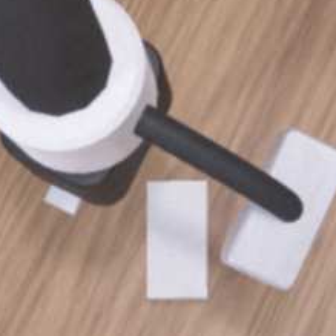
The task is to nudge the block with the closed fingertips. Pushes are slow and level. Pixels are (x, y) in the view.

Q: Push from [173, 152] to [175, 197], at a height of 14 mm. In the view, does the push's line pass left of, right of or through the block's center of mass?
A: Through it

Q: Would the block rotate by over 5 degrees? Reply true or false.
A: false
